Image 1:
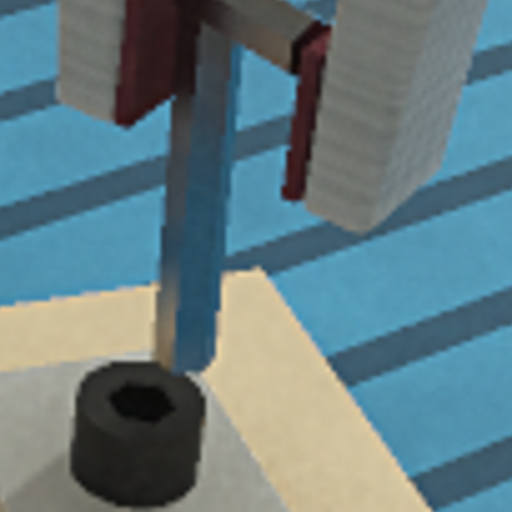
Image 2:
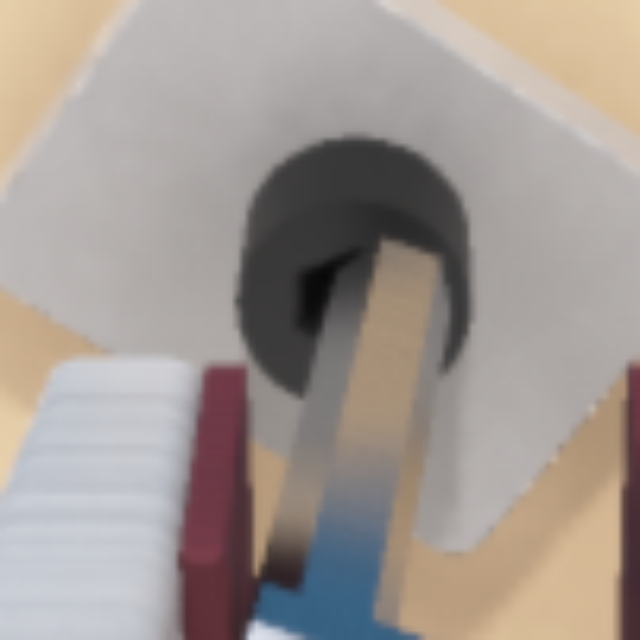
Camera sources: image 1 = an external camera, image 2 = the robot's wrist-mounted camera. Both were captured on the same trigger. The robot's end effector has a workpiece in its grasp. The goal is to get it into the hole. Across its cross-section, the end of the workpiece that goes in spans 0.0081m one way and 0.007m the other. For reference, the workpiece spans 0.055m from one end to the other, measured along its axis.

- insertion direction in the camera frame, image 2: [0.00, -0.51, 0.86]
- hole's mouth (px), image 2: (353, 308)
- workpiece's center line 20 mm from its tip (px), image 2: (366, 419)
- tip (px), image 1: (183, 361)
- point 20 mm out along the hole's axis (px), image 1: (157, 270)
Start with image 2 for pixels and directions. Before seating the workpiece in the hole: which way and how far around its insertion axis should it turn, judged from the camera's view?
clockwise 15.8°
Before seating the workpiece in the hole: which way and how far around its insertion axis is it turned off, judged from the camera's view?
counterclockwise 15.8°
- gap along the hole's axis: 5.2 mm
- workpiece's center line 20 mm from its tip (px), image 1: (194, 222)
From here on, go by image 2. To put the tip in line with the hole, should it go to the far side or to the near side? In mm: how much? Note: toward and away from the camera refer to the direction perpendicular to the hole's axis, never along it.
4.2 mm to the far side
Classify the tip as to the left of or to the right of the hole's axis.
right
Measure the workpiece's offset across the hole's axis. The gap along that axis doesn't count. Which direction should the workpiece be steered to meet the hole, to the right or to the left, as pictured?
It should be steered to the left.
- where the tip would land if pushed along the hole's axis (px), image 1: (178, 394)
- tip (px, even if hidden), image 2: (394, 289)
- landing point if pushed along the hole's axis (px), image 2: (395, 255)
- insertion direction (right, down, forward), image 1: [-0.07, 0.85, 0.51]
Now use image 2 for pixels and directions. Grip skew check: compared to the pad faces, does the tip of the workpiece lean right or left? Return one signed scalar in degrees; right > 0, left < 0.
4.2
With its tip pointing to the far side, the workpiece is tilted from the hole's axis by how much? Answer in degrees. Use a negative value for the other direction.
2.9
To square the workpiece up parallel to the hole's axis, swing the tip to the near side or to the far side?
near side
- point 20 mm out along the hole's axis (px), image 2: (346, 450)
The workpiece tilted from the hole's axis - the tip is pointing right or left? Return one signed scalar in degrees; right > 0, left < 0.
4.3
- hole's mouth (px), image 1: (141, 400)
